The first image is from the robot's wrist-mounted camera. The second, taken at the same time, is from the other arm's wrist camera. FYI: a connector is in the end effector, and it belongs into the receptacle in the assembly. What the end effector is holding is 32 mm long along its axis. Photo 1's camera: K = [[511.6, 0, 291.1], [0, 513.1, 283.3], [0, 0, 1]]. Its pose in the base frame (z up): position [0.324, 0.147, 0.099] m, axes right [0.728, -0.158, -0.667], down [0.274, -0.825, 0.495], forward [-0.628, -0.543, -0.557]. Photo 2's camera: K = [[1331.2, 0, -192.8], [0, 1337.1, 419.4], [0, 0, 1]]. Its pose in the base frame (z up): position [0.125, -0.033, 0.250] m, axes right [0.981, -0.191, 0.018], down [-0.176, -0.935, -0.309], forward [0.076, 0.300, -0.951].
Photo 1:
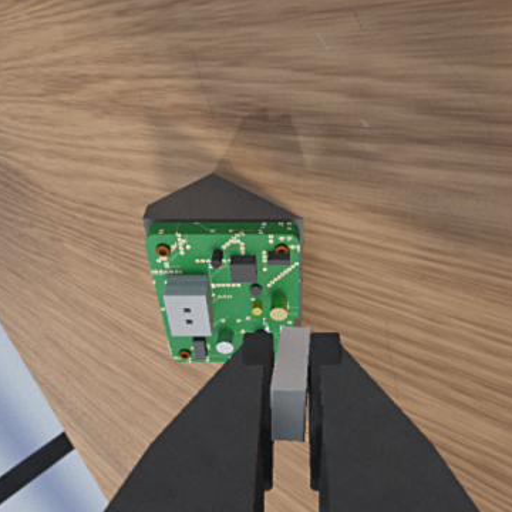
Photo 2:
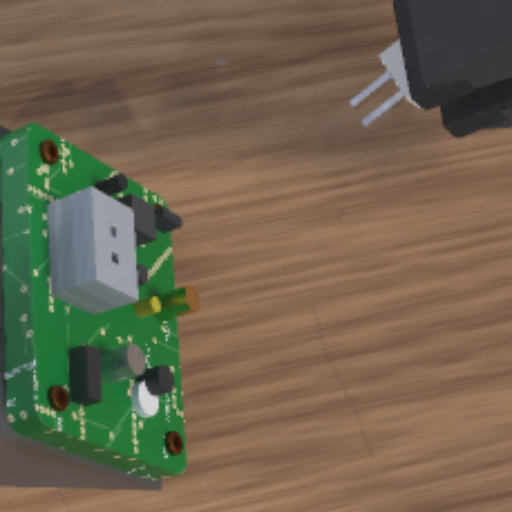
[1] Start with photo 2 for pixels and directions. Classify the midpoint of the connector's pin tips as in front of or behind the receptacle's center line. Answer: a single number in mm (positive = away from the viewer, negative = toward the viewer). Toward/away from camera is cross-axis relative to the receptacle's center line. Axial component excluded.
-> 43
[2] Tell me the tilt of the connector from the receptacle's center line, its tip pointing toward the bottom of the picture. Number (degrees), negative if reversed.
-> 19
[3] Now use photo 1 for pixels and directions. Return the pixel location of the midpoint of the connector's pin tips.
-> (297, 331)
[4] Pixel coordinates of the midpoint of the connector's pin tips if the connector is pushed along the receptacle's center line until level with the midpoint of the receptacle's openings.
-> (296, 248)
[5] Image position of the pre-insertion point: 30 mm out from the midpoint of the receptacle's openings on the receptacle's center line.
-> (171, 396)
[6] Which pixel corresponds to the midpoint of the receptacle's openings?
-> (188, 316)
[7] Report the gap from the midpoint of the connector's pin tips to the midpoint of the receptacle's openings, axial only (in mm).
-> 31
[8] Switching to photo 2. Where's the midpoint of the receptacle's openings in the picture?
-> (115, 243)
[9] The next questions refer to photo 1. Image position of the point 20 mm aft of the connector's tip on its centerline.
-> (292, 378)
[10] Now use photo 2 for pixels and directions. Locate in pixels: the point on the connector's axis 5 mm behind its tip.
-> (382, 97)
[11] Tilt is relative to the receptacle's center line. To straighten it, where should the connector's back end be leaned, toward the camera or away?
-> It should be leaned toward the camera.
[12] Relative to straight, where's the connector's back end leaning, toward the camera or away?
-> It's leaning away from the camera.
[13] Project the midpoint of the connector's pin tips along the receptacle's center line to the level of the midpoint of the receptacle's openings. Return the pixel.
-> (207, 174)
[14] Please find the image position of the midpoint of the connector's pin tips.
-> (359, 115)
